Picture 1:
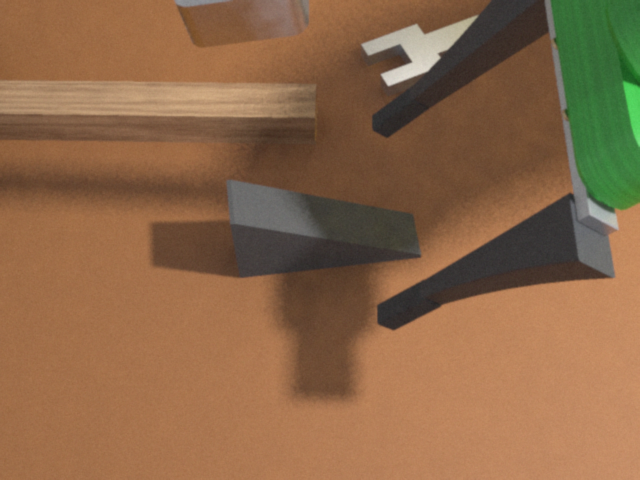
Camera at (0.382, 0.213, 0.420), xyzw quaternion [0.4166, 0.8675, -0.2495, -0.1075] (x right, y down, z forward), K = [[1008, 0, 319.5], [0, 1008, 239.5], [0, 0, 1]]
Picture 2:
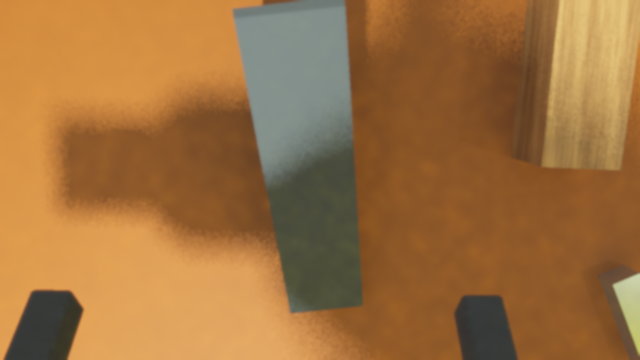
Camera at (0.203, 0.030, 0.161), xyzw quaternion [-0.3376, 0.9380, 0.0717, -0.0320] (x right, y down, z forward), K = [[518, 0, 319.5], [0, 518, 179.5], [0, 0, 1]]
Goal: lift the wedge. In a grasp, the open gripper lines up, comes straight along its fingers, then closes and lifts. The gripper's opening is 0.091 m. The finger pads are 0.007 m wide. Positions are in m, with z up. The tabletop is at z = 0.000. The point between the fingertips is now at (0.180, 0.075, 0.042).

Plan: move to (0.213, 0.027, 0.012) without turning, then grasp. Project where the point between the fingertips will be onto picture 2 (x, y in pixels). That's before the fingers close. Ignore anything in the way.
(294, 68)

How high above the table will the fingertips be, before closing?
0.012 m

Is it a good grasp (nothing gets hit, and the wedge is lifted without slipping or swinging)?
Yes.

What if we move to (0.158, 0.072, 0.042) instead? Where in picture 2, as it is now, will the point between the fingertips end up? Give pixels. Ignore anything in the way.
(348, 351)

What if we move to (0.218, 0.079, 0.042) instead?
(133, 220)
